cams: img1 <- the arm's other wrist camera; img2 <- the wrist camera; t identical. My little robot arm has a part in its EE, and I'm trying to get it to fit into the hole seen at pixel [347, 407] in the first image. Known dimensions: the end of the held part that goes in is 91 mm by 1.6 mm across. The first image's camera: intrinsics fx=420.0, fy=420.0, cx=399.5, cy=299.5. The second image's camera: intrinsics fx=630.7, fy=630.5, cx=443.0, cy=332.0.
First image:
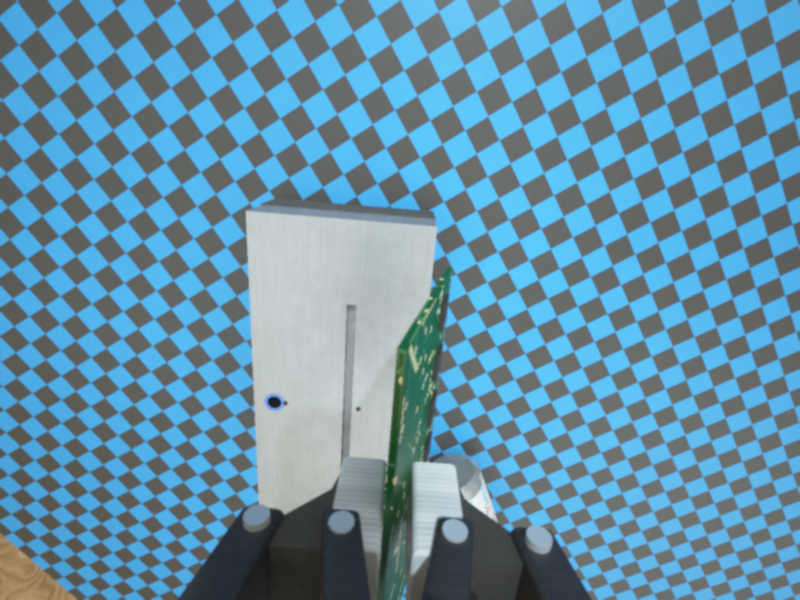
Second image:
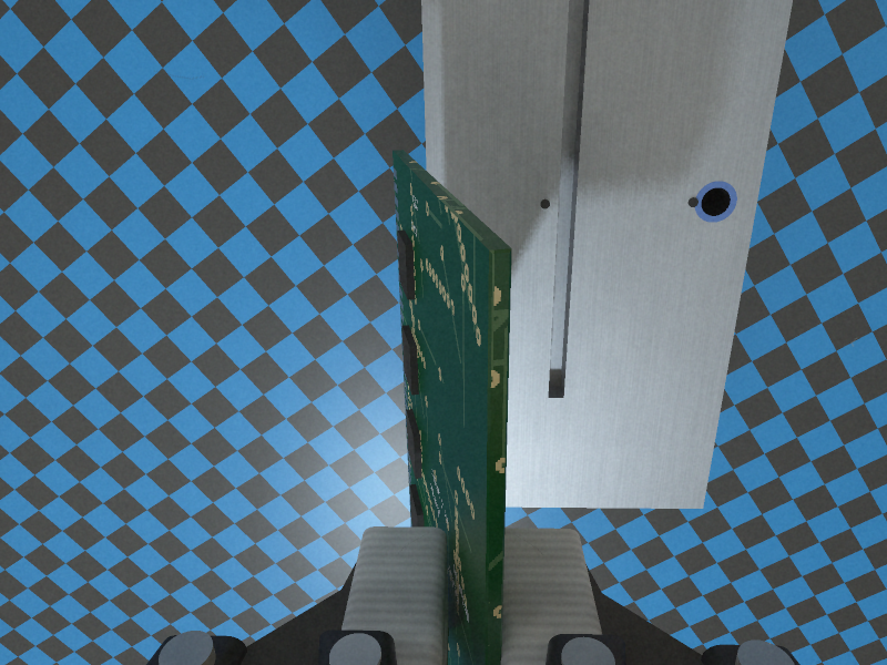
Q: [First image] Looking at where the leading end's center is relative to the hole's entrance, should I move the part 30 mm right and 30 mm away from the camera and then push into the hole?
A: No. That move goes the wrong way. Swing the part's rear end 13° right, pivoting on its leading end. Shift the part 30 mm left and 30 mm away from the camera. Then slide it straight in.
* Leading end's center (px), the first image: [432, 409]
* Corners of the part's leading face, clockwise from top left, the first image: [446, 274], [451, 275], [421, 516], [417, 515]
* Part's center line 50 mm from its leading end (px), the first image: [388, 544]
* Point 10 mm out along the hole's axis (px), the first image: [343, 422]
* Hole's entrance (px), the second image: [567, 203]
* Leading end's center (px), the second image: [410, 420]
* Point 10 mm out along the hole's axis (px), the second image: [574, 214]
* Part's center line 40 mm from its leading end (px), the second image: [460, 597]
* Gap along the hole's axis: 39 mm
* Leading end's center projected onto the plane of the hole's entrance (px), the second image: [424, 331]
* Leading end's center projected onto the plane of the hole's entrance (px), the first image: [427, 351]
